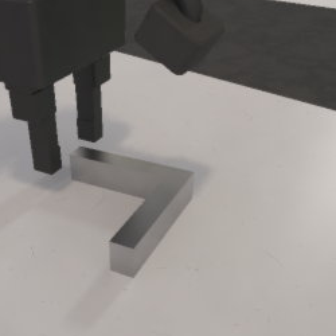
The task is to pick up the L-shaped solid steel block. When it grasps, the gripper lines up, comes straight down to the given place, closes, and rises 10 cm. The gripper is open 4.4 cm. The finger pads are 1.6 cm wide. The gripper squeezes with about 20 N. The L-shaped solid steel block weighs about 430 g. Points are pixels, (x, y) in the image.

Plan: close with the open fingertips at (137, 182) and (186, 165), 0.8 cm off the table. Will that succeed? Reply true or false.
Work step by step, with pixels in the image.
Way in: a finger hits the L-shaped solid steel block at (134, 166).
Answer: false
